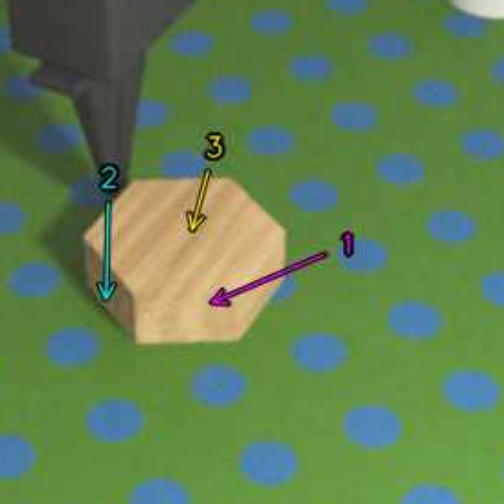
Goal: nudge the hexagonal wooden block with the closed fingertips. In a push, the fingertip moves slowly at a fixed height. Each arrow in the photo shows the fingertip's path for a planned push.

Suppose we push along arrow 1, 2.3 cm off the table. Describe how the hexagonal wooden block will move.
It slides, and turns clockwise by about 20° (seen from above).
